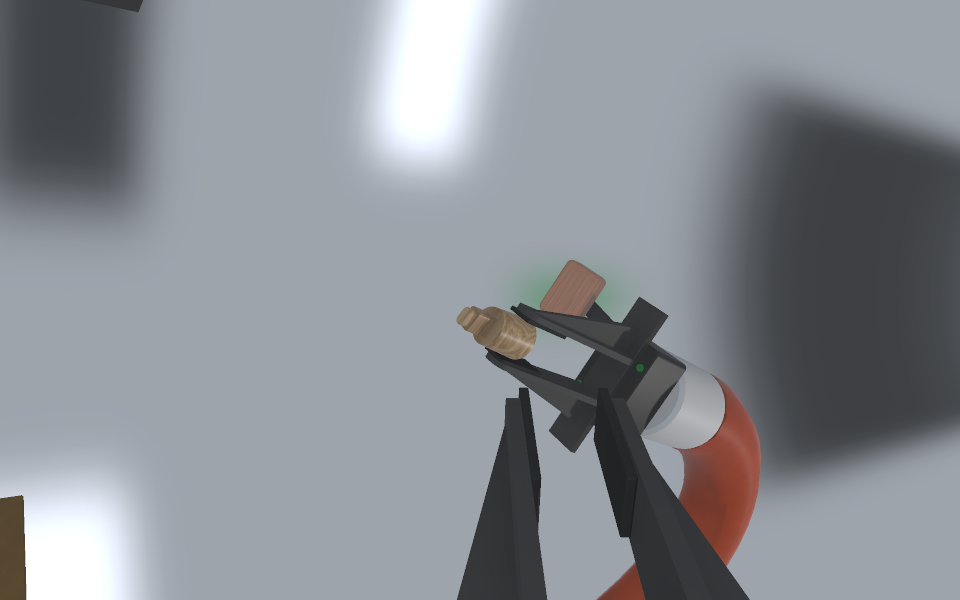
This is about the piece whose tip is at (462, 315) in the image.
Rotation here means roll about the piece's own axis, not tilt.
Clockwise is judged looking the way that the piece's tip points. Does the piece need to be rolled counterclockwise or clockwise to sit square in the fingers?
Clockwise
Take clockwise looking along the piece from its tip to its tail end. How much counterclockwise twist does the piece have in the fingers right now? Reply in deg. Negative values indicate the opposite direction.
-6
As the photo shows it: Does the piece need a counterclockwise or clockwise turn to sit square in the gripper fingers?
Counterclockwise
